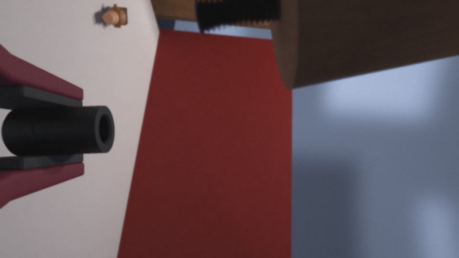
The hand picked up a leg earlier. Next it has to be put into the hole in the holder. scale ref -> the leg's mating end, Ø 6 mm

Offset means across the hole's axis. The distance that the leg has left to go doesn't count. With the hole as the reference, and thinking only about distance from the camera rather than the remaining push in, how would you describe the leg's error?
Closer to the camera than the target
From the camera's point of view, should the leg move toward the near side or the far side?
Toward the far side.
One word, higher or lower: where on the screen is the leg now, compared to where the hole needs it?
higher
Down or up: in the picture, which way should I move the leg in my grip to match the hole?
down
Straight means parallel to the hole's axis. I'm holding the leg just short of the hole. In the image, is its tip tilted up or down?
Down
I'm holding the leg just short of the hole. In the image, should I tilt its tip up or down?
Up
